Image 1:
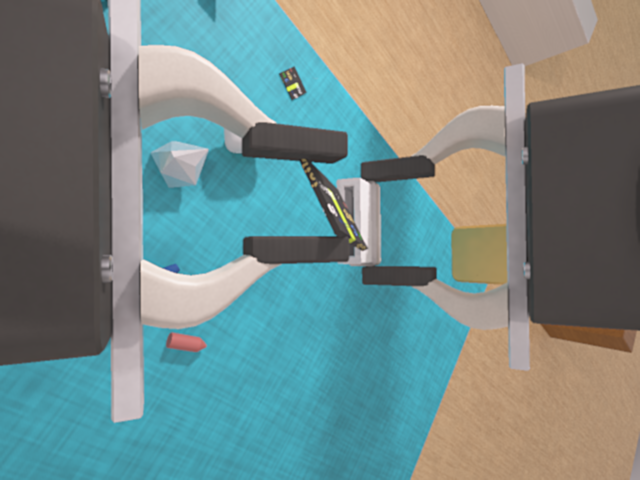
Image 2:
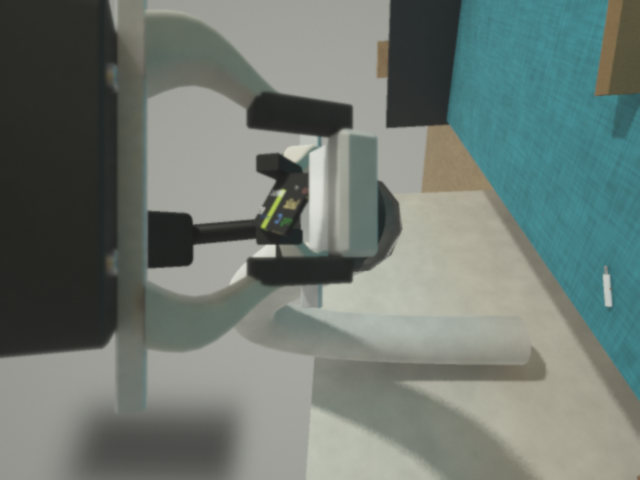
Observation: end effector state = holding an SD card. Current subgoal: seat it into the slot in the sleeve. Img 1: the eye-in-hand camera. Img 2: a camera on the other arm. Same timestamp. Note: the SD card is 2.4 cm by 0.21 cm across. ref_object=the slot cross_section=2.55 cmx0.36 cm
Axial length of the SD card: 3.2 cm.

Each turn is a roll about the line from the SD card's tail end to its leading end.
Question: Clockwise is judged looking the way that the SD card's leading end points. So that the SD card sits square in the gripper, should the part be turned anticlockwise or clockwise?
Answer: Clockwise
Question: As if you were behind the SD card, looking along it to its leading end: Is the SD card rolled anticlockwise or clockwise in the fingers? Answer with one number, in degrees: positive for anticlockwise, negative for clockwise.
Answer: +28
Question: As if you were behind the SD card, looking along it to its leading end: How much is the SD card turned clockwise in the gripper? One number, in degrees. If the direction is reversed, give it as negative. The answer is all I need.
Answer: -28
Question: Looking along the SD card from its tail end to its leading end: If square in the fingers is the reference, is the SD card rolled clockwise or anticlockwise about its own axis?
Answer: Anticlockwise
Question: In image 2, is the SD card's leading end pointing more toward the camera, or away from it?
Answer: Toward
